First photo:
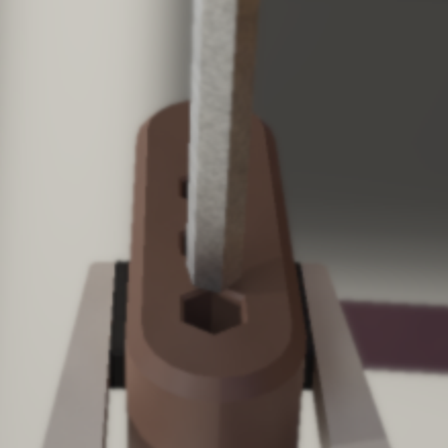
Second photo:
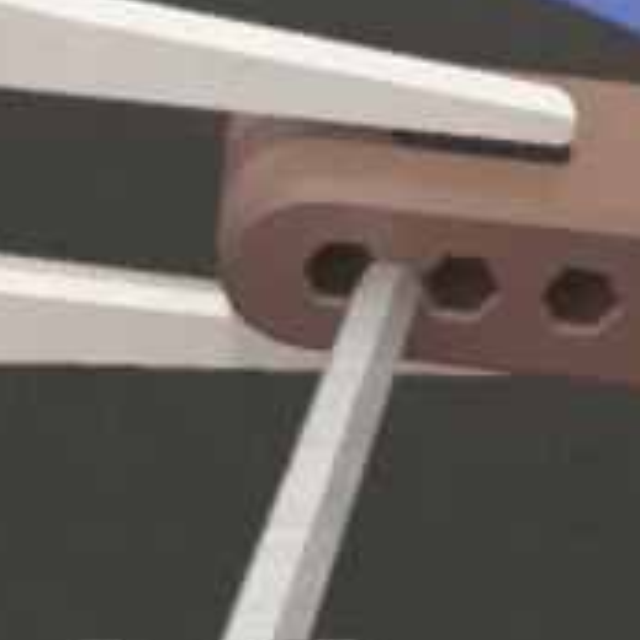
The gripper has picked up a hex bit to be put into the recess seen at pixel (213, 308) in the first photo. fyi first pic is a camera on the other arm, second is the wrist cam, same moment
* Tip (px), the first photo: (213, 273)
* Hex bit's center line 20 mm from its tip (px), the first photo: (220, 117)
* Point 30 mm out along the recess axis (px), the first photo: (221, 17)
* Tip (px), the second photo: (389, 287)
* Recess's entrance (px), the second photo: (340, 274)
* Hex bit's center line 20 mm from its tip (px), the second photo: (343, 417)
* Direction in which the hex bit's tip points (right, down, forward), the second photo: [0.32, -0.41, 0.86]
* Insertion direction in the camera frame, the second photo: [0.12, -0.44, 0.89]
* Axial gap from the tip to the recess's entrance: 0.9 mm
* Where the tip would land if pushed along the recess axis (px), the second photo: (388, 281)
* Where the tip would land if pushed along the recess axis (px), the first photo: (213, 280)
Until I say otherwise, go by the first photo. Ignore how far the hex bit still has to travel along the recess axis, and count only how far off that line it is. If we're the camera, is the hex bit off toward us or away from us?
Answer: away from us
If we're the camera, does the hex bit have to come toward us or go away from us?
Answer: toward us
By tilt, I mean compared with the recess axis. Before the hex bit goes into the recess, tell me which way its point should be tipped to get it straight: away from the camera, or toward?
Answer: Toward
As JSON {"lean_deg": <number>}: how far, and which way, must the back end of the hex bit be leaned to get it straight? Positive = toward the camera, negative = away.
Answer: {"lean_deg": -11}
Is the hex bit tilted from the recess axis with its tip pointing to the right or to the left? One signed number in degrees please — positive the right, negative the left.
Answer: -1
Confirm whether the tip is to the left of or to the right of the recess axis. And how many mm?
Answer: 0.1 mm left
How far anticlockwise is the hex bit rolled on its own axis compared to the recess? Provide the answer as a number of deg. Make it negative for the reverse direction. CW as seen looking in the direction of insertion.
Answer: 13
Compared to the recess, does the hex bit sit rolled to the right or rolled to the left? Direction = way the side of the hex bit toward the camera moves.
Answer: Right
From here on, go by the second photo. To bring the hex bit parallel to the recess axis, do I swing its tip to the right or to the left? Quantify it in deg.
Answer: 11 degrees left
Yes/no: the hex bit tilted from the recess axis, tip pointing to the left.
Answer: No
